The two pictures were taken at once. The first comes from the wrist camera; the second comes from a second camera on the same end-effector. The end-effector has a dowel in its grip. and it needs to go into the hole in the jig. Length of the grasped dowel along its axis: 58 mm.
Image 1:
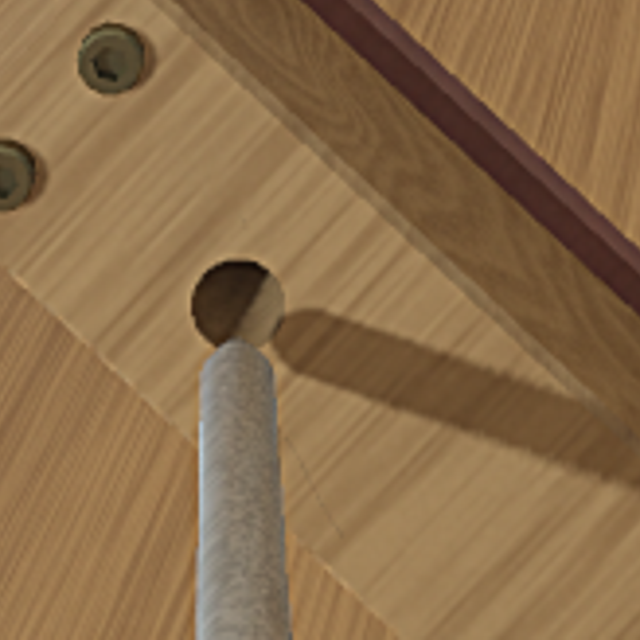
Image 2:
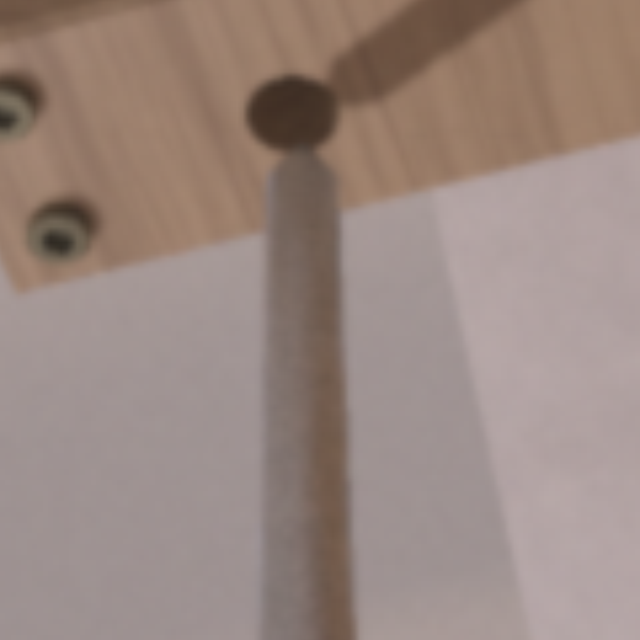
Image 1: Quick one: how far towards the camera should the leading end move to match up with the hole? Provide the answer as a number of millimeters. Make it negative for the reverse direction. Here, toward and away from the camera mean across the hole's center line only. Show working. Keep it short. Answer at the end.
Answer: Image 1: leading end at [237, 350], hole at [238, 305]
Image 2: leading end at [301, 155], hole at [293, 114]
Let g be the gap along the axis, d the offset away from image 1's camera, and s the offset to the right in image 1
s ≈ -0.2 mm
In image 1 it looks 2.6 mm out along the axis: 0.54 g + 0.84 d = 2.6
In image 2 it looks 0.6 mm across the axis (right is positive): 0.88 d + 0.48 s = 0.6
Solving: g = 3.6 mm, d = 0.8 mm
=> 0.8
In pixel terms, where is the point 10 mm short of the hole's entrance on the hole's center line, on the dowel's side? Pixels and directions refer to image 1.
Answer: [240, 406]
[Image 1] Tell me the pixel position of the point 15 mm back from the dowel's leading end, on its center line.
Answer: [241, 527]
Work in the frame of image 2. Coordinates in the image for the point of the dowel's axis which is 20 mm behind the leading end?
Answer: [304, 386]
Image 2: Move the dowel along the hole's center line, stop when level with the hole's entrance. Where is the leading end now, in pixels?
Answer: [301, 120]
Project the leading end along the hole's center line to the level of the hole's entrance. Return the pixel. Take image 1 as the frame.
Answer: [236, 316]
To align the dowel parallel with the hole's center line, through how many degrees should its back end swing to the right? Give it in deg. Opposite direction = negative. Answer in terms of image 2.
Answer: 0
